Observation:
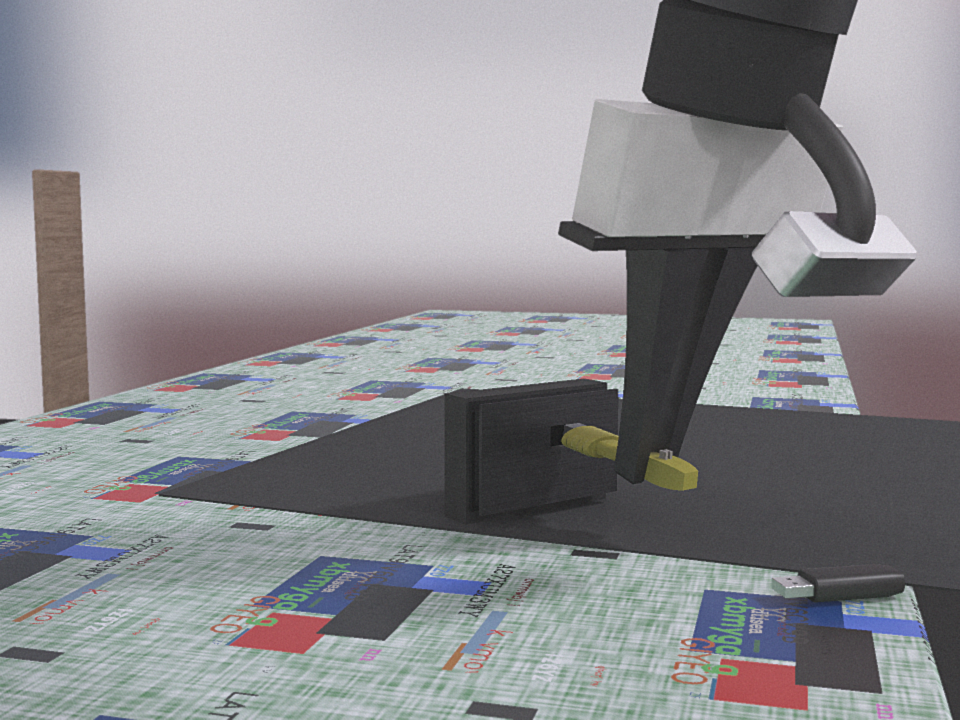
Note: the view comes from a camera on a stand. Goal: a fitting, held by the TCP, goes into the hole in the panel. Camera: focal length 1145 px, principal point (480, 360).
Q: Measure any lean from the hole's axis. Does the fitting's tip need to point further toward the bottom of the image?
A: Yes
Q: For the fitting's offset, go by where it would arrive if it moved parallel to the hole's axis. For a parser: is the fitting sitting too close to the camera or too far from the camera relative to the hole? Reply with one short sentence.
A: It is too far from the camera.
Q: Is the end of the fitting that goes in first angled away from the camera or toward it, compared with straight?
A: toward
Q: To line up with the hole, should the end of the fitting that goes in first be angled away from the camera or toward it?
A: away
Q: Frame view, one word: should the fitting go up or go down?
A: down
